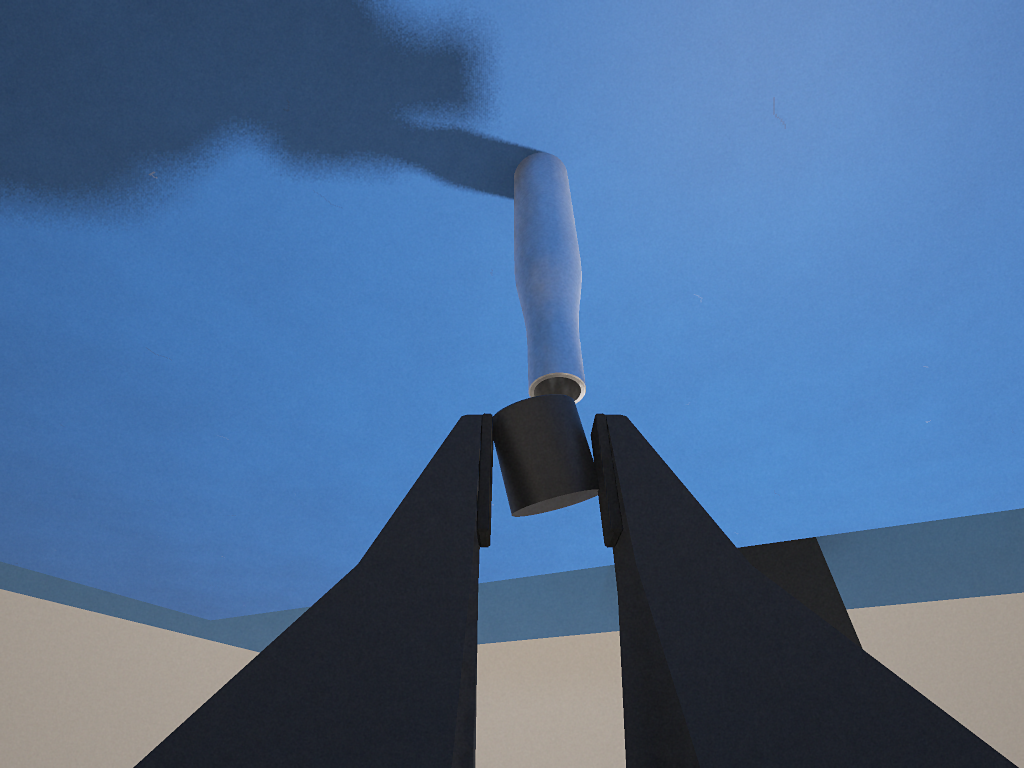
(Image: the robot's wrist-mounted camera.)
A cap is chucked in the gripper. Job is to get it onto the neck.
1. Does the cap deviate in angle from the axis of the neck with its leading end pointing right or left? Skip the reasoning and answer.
left
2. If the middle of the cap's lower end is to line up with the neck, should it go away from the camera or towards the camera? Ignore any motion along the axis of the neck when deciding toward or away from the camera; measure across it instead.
away
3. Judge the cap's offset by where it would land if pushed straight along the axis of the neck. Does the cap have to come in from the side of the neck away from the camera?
No
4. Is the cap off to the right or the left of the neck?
It's off to the left.
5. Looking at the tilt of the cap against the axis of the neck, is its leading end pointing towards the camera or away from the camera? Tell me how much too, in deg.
towards, 18 degrees
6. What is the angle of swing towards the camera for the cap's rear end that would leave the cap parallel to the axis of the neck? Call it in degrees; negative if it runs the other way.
18
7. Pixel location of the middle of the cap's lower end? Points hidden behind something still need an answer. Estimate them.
[531, 412]
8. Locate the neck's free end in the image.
[557, 392]
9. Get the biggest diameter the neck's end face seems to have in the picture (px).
58 px
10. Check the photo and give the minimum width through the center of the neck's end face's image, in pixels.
36 px
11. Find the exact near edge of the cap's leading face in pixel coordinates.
[532, 396]
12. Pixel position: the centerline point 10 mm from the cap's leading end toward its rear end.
[547, 468]
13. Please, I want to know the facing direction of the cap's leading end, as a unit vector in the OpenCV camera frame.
[-0.24, -0.89, 0.38]
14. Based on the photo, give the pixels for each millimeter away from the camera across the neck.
3.4
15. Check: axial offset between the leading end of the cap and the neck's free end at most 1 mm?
no
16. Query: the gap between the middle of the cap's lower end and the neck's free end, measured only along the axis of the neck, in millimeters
6 mm
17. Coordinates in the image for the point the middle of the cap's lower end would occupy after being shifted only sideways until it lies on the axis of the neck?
[559, 421]
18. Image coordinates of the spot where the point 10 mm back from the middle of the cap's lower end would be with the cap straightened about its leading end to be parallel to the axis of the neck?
[533, 463]
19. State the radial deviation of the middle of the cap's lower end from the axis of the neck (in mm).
6 mm
